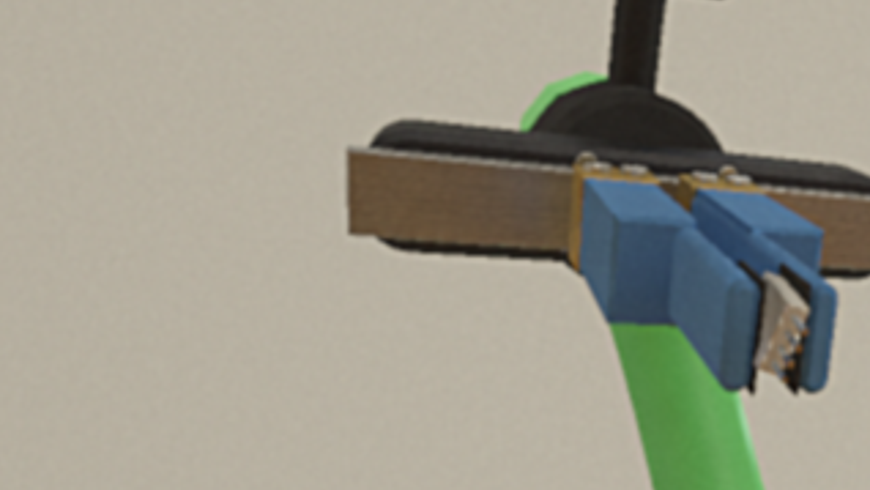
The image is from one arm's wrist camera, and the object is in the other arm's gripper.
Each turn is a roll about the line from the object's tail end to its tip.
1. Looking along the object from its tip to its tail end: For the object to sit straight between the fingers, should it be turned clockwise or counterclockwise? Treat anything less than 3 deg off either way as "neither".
counterclockwise

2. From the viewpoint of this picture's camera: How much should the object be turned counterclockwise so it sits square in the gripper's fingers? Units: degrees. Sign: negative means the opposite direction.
16
